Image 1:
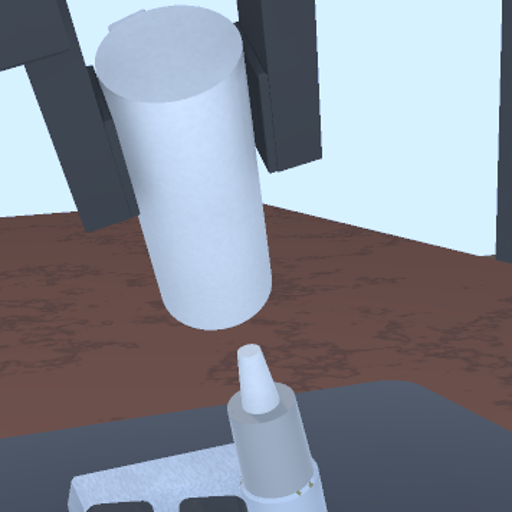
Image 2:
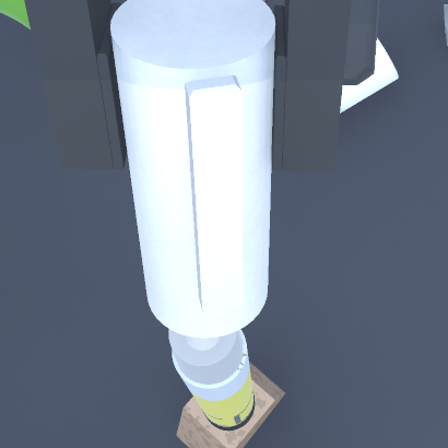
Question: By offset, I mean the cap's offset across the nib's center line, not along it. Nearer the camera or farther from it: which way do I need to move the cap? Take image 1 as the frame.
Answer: Farther from it.
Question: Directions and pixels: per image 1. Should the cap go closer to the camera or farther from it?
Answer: Farther
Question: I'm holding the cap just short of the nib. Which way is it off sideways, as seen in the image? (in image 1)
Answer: Left.
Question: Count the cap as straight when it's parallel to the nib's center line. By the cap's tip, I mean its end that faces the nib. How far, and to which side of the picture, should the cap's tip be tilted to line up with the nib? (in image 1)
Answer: 2° to the right
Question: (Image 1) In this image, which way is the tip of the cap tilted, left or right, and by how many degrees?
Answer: Left, 2 degrees
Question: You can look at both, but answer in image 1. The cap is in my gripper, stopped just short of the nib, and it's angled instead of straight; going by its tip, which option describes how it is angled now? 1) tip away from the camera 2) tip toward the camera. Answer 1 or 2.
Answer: 1
